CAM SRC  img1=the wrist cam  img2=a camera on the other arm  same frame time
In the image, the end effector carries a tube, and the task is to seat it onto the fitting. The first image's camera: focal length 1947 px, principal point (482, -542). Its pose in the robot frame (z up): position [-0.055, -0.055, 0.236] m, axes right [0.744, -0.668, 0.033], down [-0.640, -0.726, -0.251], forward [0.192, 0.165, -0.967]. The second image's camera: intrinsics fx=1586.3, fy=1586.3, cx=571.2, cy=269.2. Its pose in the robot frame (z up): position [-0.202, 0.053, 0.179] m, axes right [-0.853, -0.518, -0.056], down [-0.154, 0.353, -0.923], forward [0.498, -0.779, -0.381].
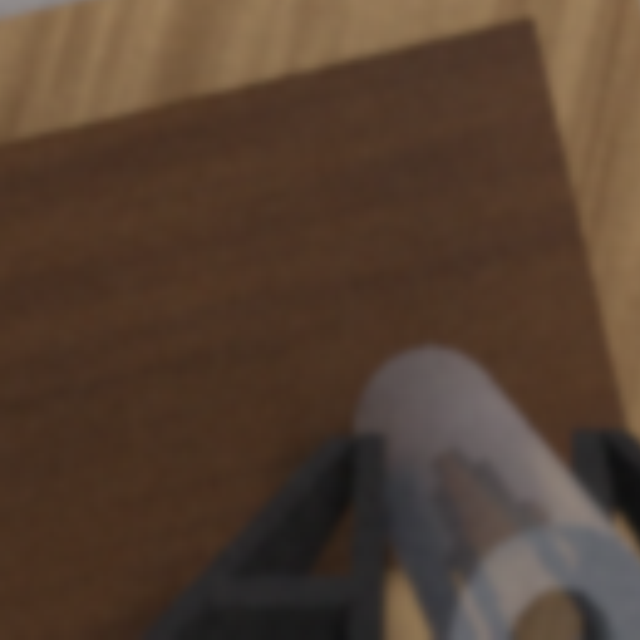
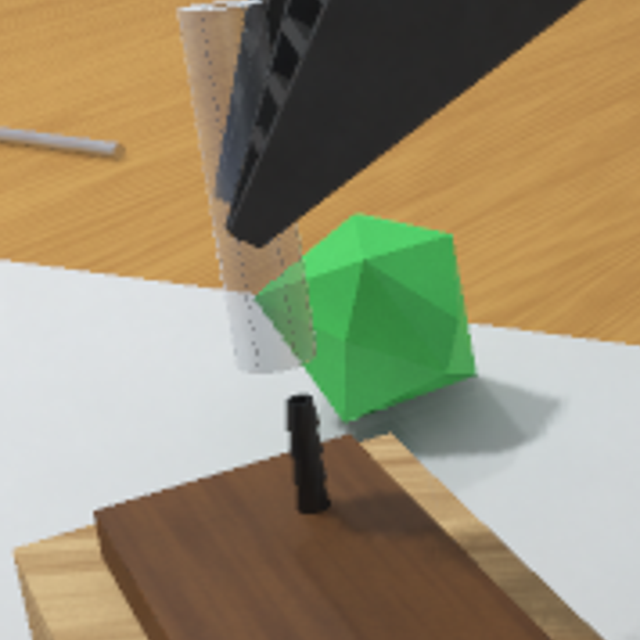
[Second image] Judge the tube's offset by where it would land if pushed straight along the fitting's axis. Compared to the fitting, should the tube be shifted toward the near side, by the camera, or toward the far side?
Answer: Toward the near side, 1 mm.

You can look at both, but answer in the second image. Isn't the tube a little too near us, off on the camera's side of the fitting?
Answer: No

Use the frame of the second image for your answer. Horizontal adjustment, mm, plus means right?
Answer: 2 mm

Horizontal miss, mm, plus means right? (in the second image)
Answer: -2 mm

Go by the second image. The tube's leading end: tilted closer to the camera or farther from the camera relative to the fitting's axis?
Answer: Closer

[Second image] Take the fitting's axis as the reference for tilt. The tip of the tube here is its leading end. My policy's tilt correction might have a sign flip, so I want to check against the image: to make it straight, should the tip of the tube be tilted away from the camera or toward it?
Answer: The tip should be tilted away from the camera.
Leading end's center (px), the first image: (428, 429)
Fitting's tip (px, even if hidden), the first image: (405, 442)
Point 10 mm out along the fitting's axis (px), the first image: (404, 480)
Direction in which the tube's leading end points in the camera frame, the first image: [-0.16, 0.26, 0.95]
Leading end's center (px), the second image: (277, 360)
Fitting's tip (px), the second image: (299, 400)
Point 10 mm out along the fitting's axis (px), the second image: (289, 327)
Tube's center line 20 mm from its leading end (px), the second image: (252, 205)
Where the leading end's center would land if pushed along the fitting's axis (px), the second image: (282, 397)
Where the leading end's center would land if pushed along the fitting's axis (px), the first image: (427, 411)
